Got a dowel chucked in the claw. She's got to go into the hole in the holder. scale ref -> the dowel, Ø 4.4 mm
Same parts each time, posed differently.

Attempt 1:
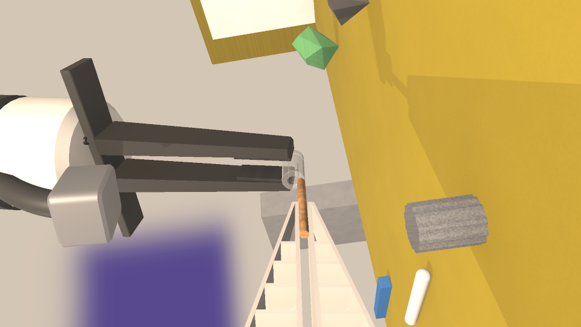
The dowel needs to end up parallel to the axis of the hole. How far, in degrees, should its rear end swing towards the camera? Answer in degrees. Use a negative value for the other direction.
-2
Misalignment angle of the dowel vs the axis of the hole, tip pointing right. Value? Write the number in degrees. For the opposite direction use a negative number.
-1
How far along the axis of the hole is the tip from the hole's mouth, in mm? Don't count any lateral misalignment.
0.2 mm

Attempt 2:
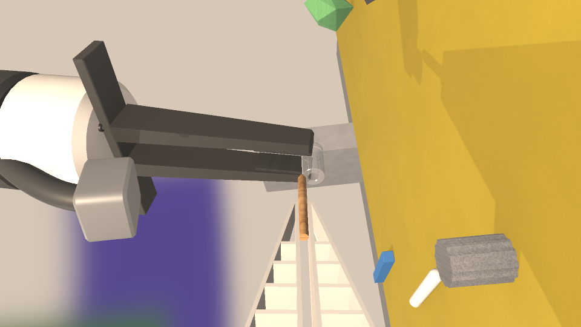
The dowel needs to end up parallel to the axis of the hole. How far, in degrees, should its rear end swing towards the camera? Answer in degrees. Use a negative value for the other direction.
-7
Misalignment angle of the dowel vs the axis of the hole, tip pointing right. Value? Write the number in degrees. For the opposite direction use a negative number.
0
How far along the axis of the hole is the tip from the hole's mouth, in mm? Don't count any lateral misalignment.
2.0 mm

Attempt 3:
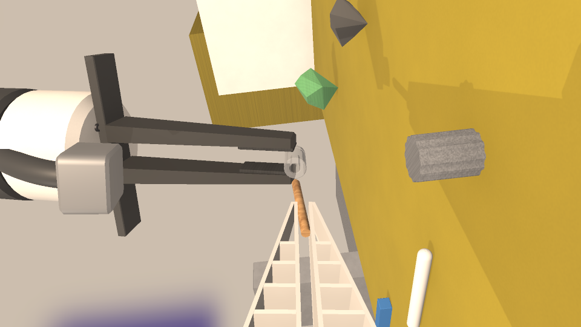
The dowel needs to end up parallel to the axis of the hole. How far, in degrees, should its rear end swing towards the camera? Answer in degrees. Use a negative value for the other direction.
8
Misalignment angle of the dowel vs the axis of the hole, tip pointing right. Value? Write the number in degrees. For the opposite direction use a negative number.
-6
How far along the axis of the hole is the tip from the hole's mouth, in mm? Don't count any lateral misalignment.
8.1 mm

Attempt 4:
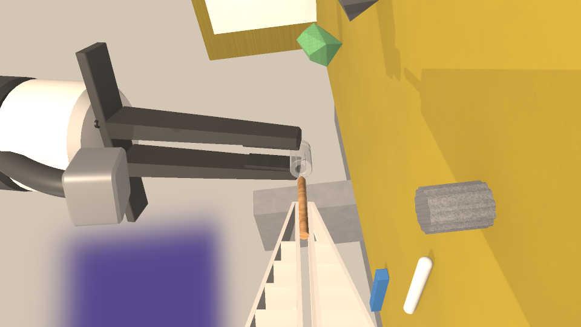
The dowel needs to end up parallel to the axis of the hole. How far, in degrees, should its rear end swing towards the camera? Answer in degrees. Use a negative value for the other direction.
0
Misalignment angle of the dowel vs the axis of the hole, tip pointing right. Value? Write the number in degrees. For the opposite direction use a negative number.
0
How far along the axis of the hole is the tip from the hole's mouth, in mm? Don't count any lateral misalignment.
8.0 mm
